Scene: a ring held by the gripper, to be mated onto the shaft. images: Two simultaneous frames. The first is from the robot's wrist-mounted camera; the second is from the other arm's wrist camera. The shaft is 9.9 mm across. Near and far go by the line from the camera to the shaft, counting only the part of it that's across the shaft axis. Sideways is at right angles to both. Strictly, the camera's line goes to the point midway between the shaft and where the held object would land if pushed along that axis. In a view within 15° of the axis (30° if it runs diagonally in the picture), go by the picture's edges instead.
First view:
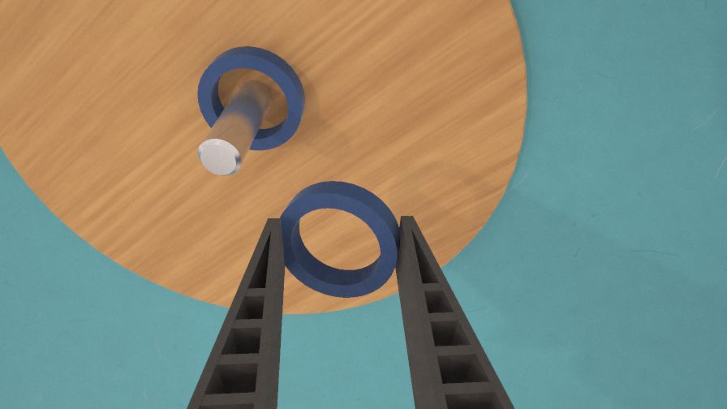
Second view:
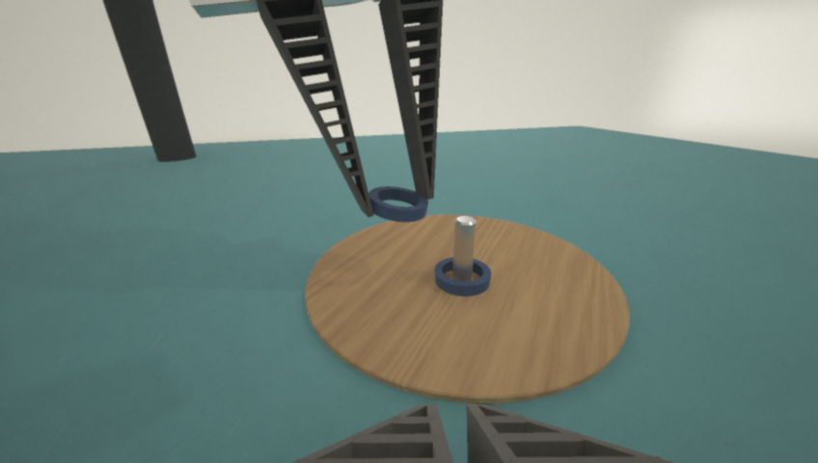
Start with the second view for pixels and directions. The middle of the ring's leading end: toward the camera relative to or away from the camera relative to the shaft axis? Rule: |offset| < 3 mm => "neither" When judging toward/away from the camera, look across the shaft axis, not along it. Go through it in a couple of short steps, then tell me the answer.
The second view: leading end at (397, 209), shaft at (465, 219)
The first view: leading end at (341, 234), shaft at (218, 160)
Let g be the gap along the axis, d the offset away from the second view's camera, and s the offset to the right in the second view
s ≈ -32.4 mm
In the second view it looks 3.2 mm out along the axis: 0.93 g + 0.37 d + 0.04 s = 3.2
In the first view it looks 1.3 mm out along the axis: 0.61 g + 0.79 d + 0.09 s = 1.3
Solving: g = 3.9 mm, d = 2.3 mm
Answer: neither
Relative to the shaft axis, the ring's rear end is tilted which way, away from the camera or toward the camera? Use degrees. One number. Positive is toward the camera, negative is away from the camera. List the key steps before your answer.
If it were straight, the ring would be seen about 70° from end-on
It's seen about 67° from end-on
Its rear end leans 70 - 67 = 3° toward the camera, so its leading end points away from the camera
Answer: +3
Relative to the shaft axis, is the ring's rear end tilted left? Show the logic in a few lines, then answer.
Leading end at (397, 209)
10 mm back along its center line: (400, 189)
If it were straight, that would be at (396, 188)
The difference has a component of 3.9 px right
At about 2.15 px/mm, that's 3.9 / 2.15 = 1.8 mm
Its rear end leans asin(1.8 / 10) = 10° that way, so its leading end points left
Answer: No
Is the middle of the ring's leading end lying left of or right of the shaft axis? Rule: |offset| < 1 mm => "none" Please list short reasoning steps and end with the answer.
Leading end at (397, 209), shaft at (465, 219)
Gap along the axis ≈ 4.1 mm
Pushed straight on, it lands at (397, 217)
Its miss has a component of 68.2 px left
Scale that way ≈ 2.11 px/mm
Offset = 68.2 / 2.11 = 32.3 mm
Answer: Left
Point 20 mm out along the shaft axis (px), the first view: (186, 215)
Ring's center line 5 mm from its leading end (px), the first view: (336, 246)
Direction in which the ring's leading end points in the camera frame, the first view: [0.21, -0.48, 0.85]
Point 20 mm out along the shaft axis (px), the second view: (468, 177)
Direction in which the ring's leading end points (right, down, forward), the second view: [-0.16, 0.88, 0.46]
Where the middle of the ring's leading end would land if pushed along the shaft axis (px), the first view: (343, 223)
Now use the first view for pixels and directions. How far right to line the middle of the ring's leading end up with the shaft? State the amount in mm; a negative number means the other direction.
-31.9
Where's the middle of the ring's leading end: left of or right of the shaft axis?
Right
